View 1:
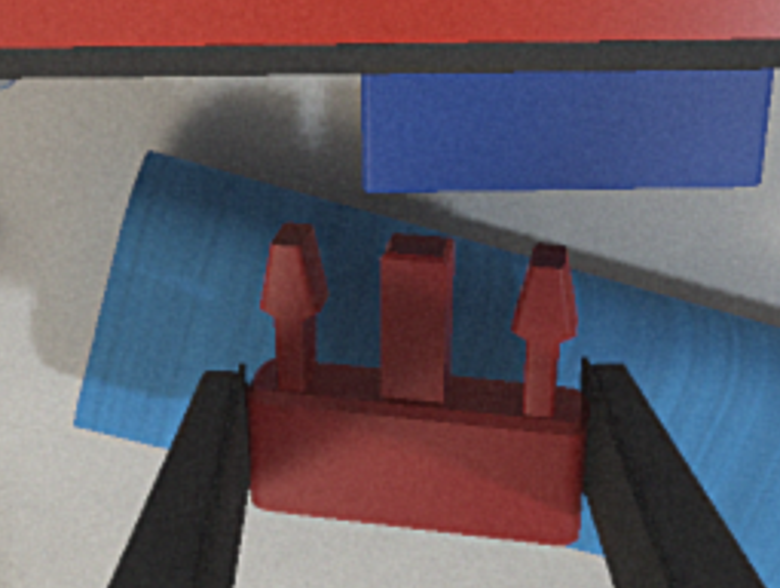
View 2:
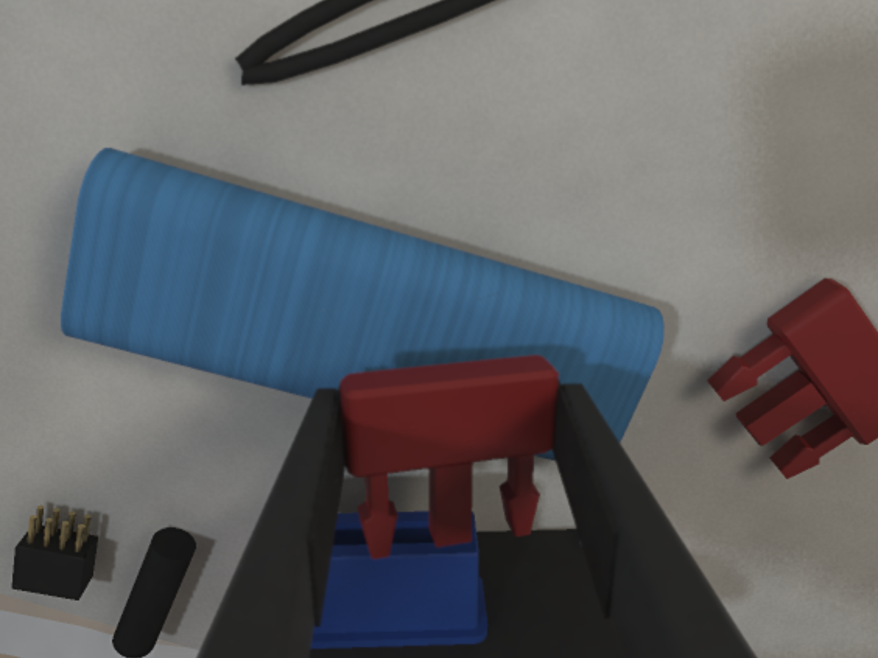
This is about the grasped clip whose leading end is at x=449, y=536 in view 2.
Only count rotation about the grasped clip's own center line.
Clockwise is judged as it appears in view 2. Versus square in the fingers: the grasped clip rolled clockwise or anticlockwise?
anticlockwise
